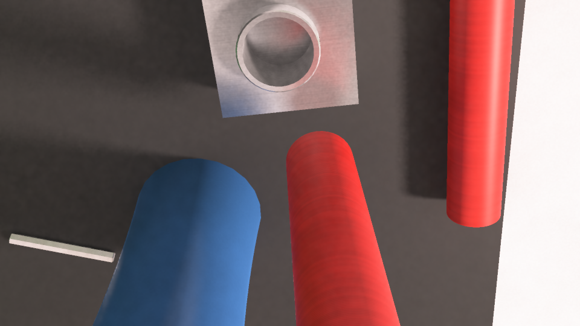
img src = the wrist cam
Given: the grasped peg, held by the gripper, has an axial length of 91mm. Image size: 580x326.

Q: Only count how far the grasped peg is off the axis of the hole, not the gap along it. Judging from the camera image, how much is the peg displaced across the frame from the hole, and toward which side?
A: 10.1 mm toward the right
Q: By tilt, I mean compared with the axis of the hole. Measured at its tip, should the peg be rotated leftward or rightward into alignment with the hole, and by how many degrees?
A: Rightward, 2°
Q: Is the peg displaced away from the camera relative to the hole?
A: Yes
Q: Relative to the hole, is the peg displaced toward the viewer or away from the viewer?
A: Away from the viewer
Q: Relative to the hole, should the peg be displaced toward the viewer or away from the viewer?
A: Toward the viewer
